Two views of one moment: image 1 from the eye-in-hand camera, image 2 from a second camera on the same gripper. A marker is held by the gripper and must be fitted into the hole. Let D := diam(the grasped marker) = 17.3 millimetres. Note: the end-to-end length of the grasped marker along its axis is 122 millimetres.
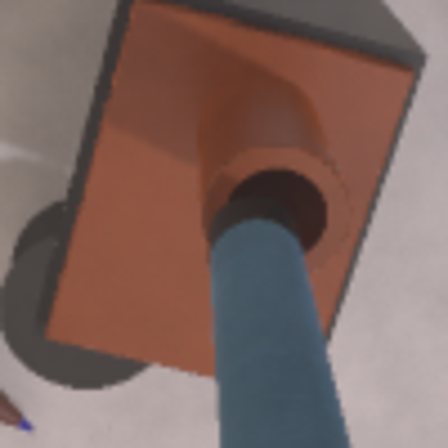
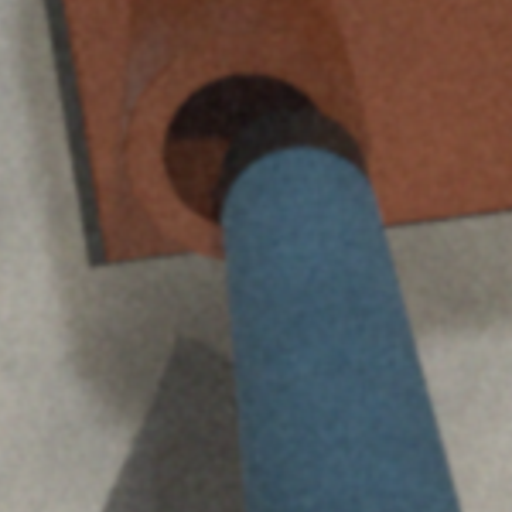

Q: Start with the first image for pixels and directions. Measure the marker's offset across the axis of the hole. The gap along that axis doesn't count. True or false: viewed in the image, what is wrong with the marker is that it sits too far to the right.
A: False
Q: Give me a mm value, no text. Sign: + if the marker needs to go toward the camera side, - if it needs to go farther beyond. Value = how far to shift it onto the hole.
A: 3
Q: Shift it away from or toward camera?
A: Toward
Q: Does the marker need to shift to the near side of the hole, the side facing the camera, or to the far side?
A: near
